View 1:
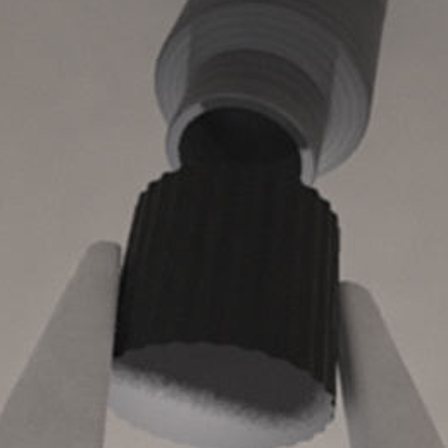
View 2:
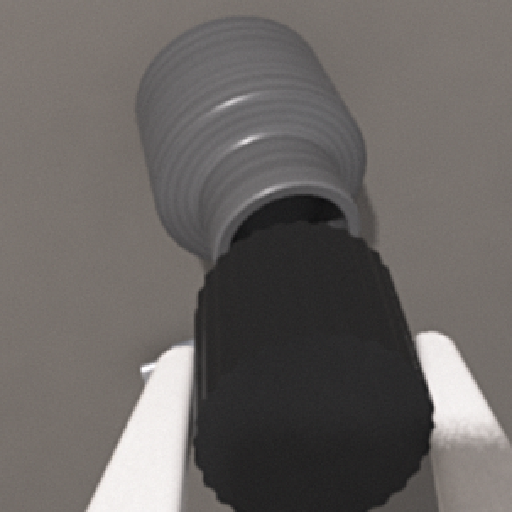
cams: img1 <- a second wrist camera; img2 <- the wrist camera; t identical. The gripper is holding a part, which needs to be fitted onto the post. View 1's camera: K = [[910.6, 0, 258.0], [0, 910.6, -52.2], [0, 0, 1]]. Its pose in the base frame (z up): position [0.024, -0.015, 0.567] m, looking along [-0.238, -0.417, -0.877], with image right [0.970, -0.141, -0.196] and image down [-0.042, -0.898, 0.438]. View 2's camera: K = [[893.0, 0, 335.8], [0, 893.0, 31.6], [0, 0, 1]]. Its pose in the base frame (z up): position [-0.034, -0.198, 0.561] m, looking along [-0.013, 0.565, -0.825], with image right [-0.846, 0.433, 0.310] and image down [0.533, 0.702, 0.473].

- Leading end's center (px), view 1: [236, 224]
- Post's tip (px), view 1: [239, 159]
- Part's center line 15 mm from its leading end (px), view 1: [224, 328]
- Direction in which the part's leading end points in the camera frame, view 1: [0.09, -0.64, 0.76]
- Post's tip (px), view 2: [289, 244]
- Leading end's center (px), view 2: [296, 309]
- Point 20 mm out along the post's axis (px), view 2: [329, 343]
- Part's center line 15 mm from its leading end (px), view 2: [308, 382]
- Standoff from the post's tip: 13 mm
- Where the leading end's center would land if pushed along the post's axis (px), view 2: [273, 248]
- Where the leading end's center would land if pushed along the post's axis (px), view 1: [255, 164]
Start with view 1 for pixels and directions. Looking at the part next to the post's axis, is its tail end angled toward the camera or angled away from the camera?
Away
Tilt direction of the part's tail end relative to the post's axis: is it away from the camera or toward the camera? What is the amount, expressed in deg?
Away, 12°
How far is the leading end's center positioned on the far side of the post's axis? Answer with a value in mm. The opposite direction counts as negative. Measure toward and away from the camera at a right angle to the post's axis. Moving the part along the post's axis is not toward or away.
0
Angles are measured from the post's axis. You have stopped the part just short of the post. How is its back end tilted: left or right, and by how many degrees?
Right, 9°
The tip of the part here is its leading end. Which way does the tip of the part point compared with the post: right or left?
Left
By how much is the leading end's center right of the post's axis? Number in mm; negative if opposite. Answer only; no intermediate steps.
+3
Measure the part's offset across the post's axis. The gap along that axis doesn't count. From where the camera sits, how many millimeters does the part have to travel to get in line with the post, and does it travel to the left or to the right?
3 mm, to the left
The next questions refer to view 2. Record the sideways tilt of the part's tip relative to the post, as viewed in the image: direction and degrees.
Right, 7°
